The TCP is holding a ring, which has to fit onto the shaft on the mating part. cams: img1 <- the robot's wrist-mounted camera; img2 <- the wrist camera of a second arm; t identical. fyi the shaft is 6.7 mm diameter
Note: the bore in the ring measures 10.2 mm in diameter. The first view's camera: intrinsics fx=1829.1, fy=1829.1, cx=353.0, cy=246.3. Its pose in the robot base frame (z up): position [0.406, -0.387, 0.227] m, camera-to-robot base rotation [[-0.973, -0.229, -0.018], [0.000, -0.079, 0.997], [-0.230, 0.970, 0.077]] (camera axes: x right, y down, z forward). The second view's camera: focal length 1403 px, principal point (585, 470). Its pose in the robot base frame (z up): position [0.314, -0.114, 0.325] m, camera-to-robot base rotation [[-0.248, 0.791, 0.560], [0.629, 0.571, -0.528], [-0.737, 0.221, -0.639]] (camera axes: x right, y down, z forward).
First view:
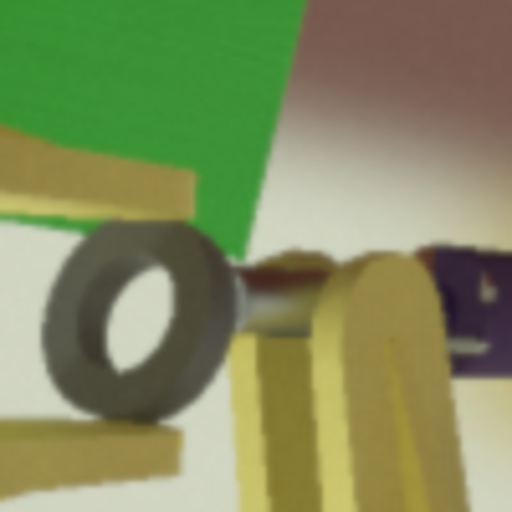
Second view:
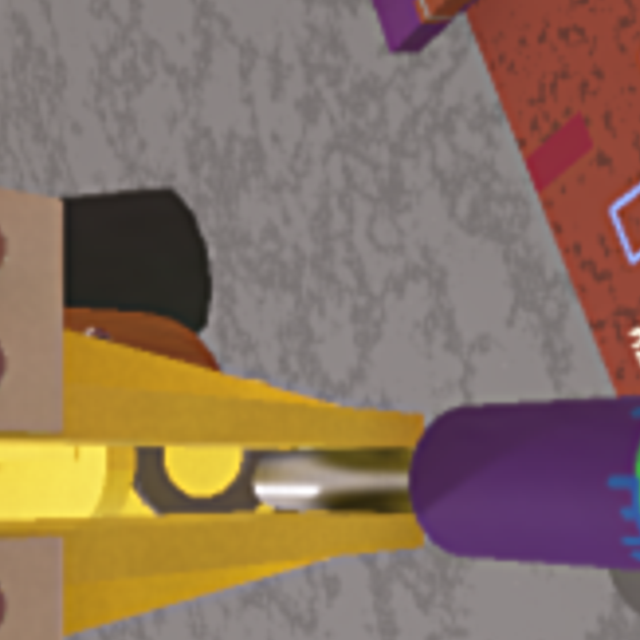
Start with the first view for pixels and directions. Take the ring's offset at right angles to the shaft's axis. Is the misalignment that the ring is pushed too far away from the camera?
No

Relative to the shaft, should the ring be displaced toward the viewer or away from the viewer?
Away from the viewer

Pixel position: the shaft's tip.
(221, 298)

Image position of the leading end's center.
(154, 324)

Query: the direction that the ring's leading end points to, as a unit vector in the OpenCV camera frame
[0.53, 0.30, 0.79]

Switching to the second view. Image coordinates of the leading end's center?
(207, 455)

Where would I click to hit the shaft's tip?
(277, 479)

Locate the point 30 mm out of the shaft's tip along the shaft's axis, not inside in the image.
(163, 478)

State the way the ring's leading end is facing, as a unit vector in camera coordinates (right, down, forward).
[0.47, 0.02, -0.89]

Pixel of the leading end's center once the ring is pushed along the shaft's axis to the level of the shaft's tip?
(257, 454)

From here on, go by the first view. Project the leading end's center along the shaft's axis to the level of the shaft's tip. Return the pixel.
(244, 327)
